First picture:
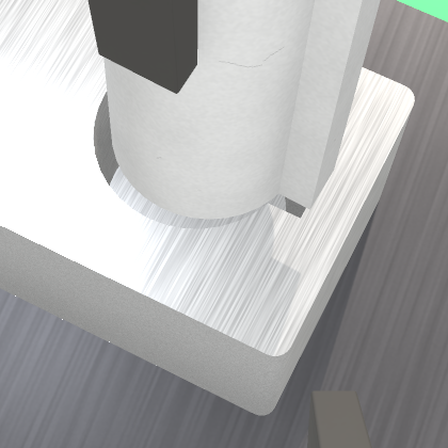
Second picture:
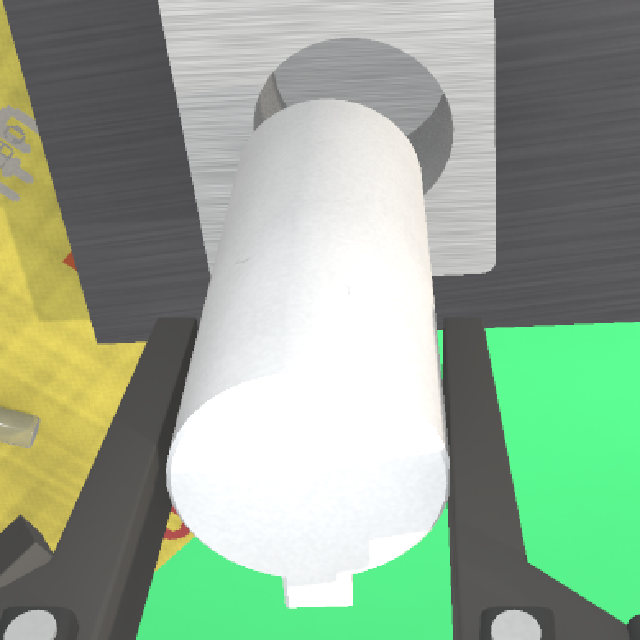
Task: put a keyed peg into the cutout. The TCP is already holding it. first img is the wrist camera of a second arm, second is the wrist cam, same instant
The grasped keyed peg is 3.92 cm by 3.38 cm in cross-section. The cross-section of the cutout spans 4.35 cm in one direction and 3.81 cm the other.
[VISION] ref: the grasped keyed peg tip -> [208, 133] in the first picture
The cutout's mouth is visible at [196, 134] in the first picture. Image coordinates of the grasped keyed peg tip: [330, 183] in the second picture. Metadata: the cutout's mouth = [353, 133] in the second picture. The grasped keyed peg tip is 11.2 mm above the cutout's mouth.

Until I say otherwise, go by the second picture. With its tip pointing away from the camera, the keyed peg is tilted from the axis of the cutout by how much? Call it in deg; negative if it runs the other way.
0
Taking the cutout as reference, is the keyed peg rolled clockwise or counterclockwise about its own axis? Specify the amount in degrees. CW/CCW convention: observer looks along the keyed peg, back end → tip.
3 degrees clockwise
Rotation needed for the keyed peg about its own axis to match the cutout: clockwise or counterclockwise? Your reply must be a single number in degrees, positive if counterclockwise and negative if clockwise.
+3
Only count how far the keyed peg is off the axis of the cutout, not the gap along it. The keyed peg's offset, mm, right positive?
-3 mm
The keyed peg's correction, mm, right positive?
3 mm
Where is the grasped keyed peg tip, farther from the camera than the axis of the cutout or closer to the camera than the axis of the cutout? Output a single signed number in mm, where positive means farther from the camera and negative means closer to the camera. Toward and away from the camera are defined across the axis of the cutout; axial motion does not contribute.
+5
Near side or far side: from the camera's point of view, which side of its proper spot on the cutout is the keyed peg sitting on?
Far side
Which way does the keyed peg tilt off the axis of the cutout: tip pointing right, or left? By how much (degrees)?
2 degrees left
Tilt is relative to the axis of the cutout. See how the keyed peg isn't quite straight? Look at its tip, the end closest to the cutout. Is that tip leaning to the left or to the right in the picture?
Left
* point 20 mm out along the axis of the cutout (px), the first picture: [196, 78]
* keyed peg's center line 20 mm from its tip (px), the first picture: [212, 69]
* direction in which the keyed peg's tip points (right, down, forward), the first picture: [-0.02, 0.36, 0.93]
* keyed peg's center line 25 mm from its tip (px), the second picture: [325, 256]
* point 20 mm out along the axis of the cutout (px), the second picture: [347, 183]
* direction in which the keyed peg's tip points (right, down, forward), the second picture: [-0.04, -0.53, 0.85]
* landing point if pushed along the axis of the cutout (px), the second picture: [333, 155]
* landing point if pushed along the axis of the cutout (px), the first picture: [207, 161]
